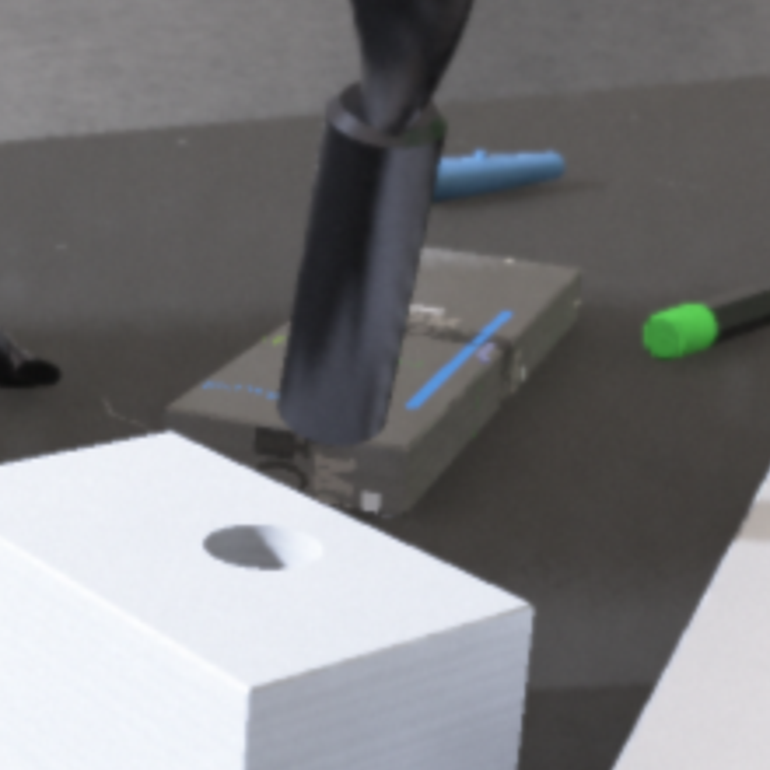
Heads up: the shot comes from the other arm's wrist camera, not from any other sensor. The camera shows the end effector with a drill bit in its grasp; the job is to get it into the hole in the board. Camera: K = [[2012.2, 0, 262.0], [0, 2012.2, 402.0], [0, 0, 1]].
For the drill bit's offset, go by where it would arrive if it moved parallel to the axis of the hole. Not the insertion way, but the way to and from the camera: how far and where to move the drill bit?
1.8 mm closer to the camera
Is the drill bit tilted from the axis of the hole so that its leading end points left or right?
left
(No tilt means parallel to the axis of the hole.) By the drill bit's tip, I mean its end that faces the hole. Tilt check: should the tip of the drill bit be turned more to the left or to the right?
right
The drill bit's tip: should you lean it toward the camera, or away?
toward
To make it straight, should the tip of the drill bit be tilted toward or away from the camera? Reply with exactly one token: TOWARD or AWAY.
TOWARD
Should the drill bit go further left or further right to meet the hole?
left
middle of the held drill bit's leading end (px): (330, 418)
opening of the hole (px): (262, 546)
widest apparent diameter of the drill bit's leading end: 88 px
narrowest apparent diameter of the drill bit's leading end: 54 px
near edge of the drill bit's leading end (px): (327, 446)
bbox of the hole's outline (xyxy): [202, 524, 322, 569]
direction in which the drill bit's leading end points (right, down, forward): [-0.12, 0.78, 0.62]
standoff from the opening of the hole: 13.8 mm
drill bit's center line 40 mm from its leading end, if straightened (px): (358, 22)
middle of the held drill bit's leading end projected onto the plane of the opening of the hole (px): (321, 544)
